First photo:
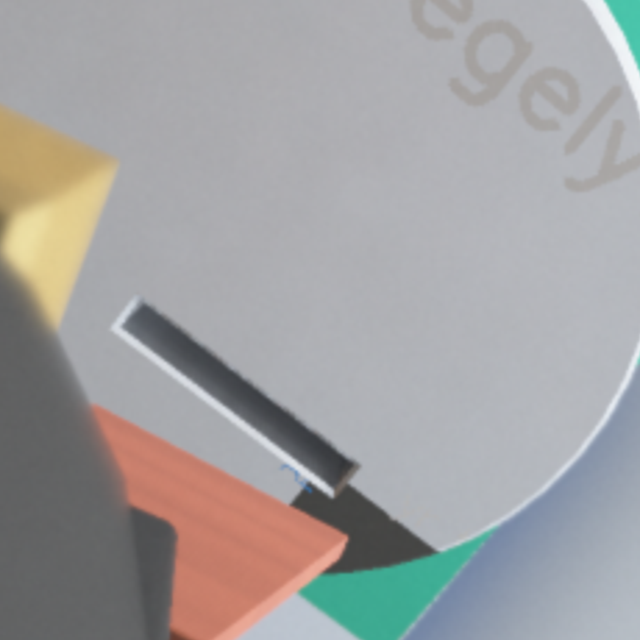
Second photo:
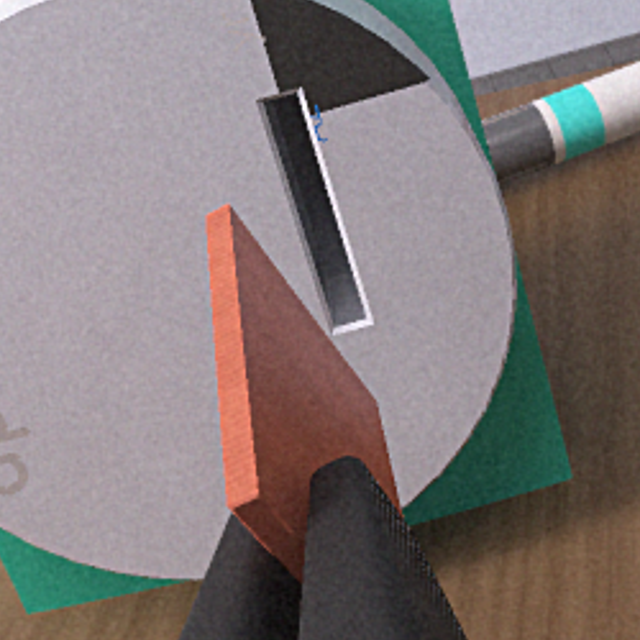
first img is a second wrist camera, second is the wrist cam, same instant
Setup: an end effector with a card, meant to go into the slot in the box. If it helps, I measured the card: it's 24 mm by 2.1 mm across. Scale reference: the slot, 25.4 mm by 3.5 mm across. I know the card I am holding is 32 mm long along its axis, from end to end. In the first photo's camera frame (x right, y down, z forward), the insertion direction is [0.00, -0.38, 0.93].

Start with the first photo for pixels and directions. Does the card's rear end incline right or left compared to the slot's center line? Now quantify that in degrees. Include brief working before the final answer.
Leading end at (217, 480)
10 mm back along its center line: (170, 506)
If it were straight, that would be at (191, 520)
The difference has a component of 19.4 px left
At about 12.71 px/mm, that's 19.4 / 12.71 = 1.5 mm
Its rear end leans asin(1.5 / 10) = 9° that way, so its leading end points right
=> left, 9°
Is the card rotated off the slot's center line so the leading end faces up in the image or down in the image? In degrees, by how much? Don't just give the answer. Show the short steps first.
Leading end at (217, 480)
10 mm back along its center line: (170, 506)
If it were straight, that would be at (191, 520)
The difference has a component of 14.1 px up in the image
At about 12.05 px/mm, that's 14.1 / 12.05 = 1.2 mm
Its rear end leans asin(1.2 / 10) = 7° that way, so its leading end points down in the image
=> down, 7°
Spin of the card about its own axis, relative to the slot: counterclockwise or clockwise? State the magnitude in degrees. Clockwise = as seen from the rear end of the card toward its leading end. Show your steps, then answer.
Across its leading end, its midline runs from (91, 414) to (344, 546)
Matched to the slot, that would run from (107, 384) to (326, 575)
So it's rolled about 14° counterclockwise
=> counterclockwise, 14°
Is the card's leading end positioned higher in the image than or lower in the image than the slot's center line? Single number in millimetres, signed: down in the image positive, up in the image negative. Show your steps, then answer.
Leading end at (217, 480), slot at (237, 398)
Gap along the axis ≈ 25.3 mm
Pushed straight in, it lands at (272, 396)
Its miss has a component of 1.4 px up in the image
Scale that way ≈ 10.08 px/mm
Offset = 1.4 / 10.08 = 0.1 mm
=> -0.1
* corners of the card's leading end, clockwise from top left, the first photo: (95, 403), (349, 536), (339, 557), (87, 425)
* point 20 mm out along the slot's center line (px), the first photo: (191, 462)
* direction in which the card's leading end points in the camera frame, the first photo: [0.15, -0.26, 0.95]
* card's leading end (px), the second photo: (295, 312)
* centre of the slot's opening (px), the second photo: (316, 216)
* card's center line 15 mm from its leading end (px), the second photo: (315, 434)
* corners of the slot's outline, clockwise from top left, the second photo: (262, 103), (297, 93), (367, 320), (334, 330)
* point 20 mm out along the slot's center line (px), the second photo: (327, 303)
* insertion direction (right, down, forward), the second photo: [-0.04, -0.21, 0.98]
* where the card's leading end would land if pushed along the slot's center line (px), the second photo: (287, 200)
